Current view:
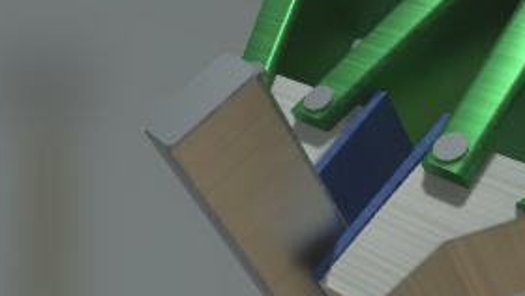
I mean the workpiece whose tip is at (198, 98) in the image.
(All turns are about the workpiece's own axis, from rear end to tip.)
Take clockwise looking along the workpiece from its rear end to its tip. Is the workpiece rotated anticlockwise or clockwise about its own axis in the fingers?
Anticlockwise
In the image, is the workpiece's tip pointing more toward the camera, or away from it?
Toward
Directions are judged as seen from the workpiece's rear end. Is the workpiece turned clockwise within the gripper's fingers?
No
